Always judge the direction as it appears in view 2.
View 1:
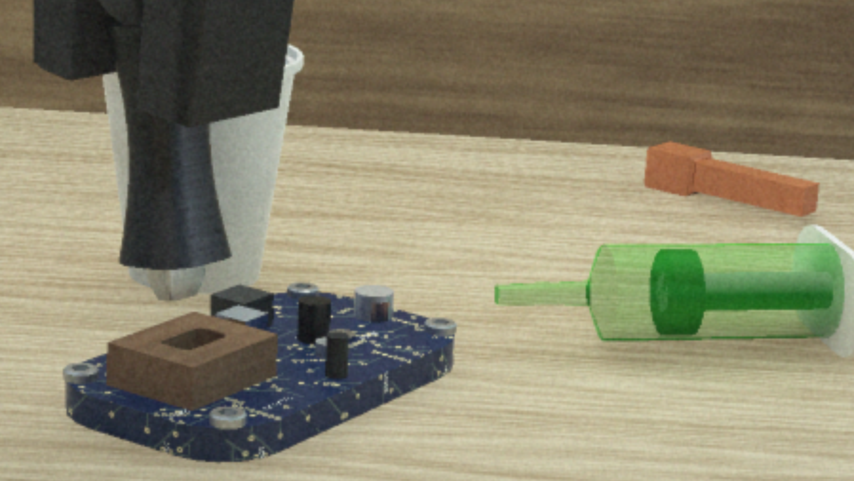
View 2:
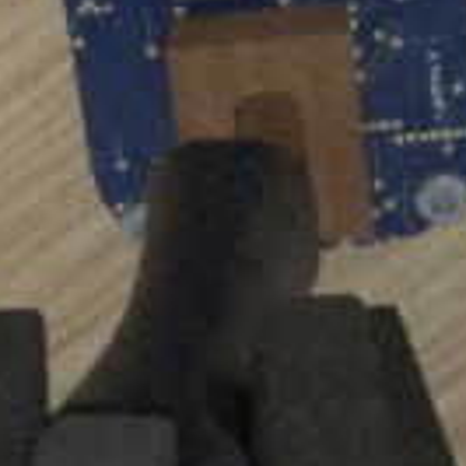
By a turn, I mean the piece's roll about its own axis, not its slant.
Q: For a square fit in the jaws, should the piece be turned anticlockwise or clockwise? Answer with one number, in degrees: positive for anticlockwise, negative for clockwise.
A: -4.0
